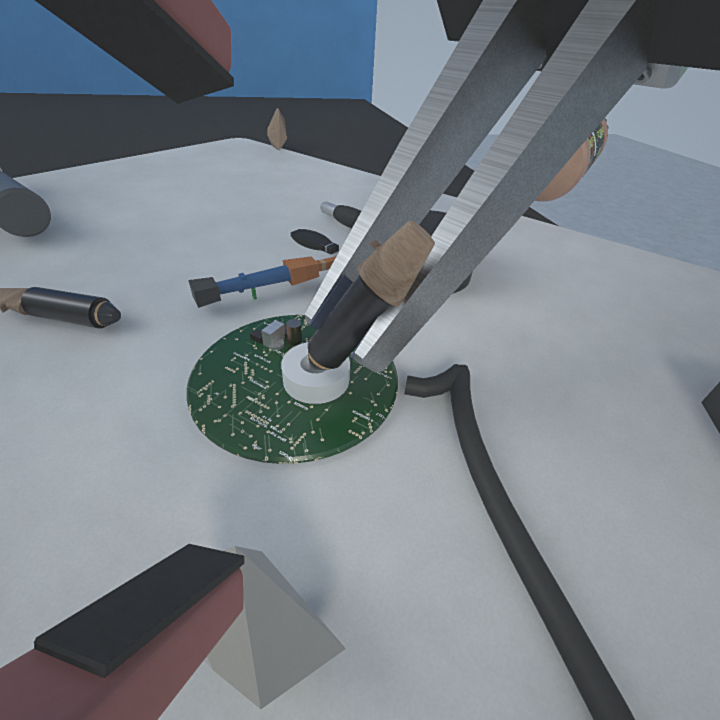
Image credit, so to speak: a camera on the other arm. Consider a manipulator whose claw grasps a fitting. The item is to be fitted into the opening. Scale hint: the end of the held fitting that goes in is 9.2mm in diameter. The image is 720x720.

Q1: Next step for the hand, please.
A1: Tilt the fitting's top 28° left and 9° farther from the camera, pivoting on its lower end. Shift the fitting 4.9 mm farther from the camera. Then guide it straight in.
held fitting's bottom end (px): (315, 364)
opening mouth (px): (315, 362)
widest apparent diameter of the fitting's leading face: 15 px
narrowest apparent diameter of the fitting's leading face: 10 px
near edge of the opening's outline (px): (316, 373)
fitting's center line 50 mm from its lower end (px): (413, 242)
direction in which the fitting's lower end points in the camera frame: [-0.53, 0.58, 0.62]
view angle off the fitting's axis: 47°
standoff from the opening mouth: 3.5 mm
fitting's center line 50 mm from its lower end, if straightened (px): (309, 202)
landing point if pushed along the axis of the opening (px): (315, 372)
